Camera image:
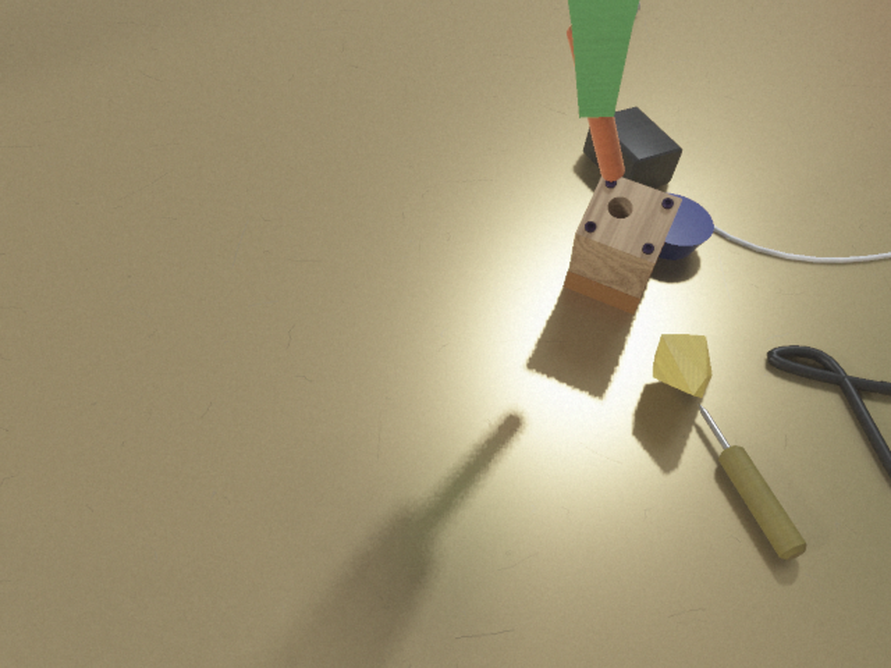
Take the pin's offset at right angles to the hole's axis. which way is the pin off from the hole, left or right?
left

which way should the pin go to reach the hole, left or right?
right

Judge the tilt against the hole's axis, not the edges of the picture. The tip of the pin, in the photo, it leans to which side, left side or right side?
right

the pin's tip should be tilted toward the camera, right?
no

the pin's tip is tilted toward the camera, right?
yes
